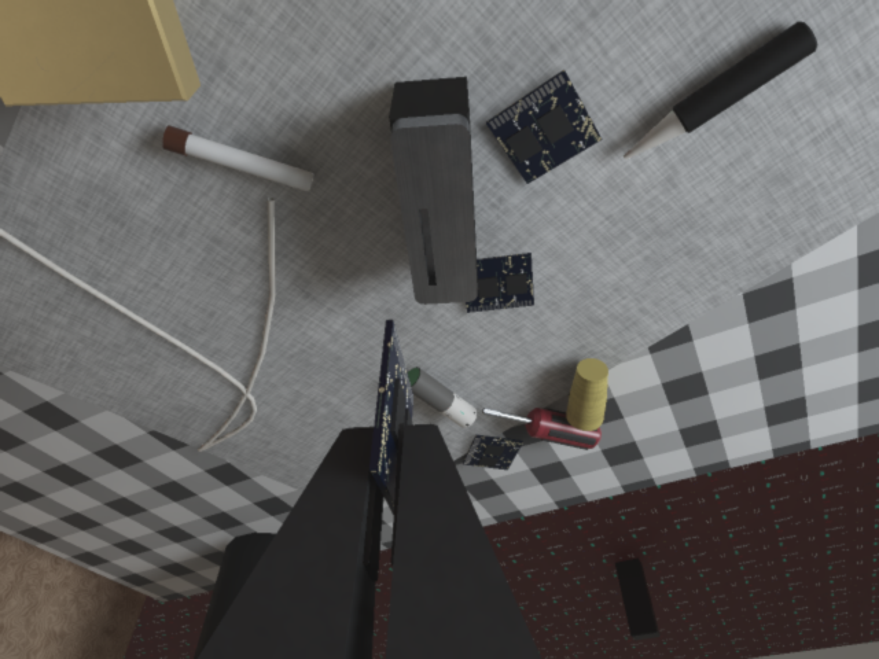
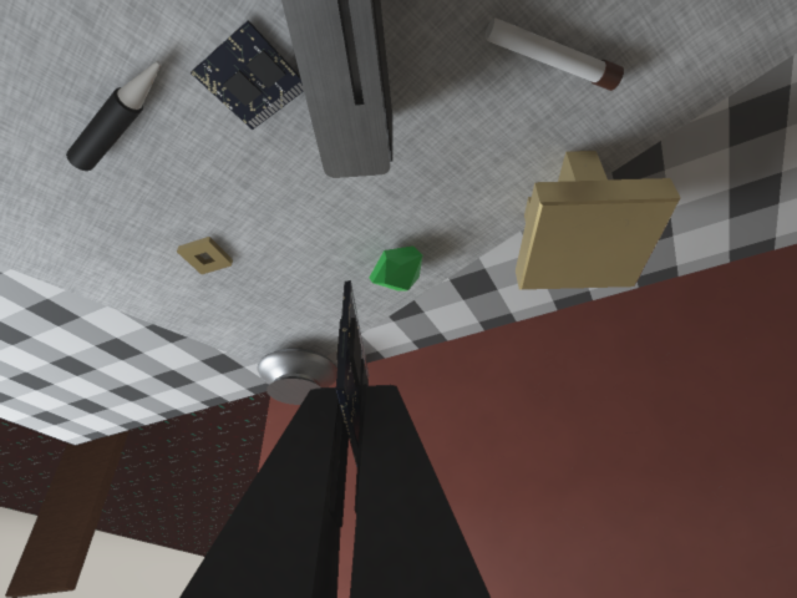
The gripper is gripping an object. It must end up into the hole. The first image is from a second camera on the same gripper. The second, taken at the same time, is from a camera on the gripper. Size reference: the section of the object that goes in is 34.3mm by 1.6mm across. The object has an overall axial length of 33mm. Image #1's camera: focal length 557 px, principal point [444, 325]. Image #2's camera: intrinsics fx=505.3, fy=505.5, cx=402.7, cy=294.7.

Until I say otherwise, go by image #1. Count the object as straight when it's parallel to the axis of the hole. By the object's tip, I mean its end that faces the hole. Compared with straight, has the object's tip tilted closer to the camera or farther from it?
Closer to the camera.
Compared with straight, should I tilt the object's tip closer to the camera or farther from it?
Farther from the camera.
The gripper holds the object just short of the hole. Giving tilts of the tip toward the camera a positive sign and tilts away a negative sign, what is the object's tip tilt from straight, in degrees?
+11°
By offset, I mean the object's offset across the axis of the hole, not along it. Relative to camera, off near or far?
Near
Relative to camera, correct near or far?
Far
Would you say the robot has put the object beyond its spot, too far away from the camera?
No
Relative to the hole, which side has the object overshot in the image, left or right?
Left
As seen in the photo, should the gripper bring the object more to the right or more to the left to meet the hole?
It should bring it more to the right.
